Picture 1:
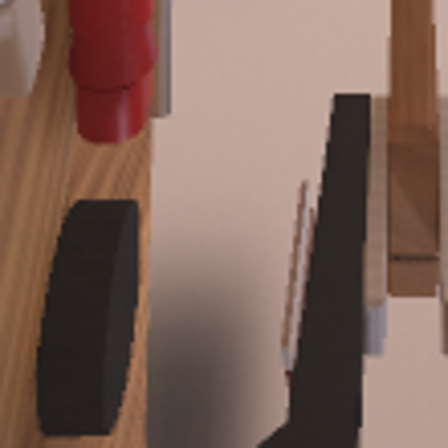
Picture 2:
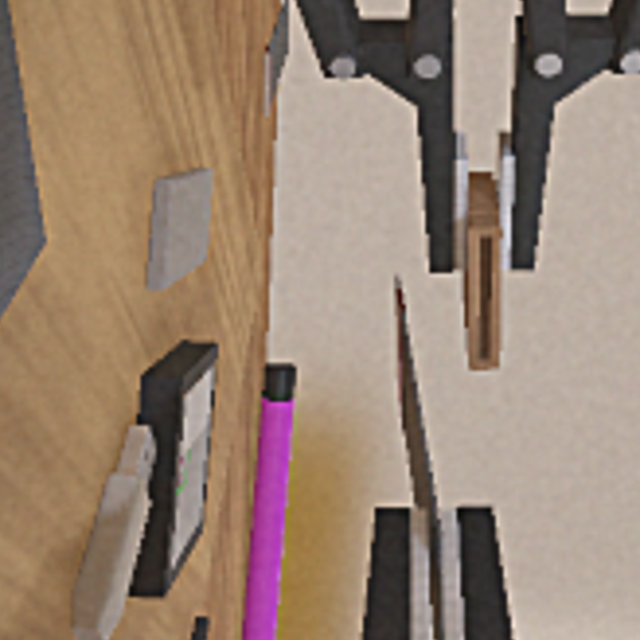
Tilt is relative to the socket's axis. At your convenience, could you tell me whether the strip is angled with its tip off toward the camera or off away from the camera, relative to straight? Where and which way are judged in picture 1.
Toward
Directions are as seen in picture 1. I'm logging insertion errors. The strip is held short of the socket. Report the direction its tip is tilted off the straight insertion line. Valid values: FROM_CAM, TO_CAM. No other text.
TO_CAM
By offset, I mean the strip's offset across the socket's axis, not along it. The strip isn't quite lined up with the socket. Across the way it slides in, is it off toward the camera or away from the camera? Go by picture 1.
away
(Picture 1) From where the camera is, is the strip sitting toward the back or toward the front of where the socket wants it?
back
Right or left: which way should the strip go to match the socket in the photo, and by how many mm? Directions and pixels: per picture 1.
Right, 17 mm
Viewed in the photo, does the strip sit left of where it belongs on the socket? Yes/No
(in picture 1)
Yes
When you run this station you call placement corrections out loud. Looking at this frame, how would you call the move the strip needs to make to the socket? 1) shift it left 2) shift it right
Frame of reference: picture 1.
2
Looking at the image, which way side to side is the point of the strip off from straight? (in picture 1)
Left
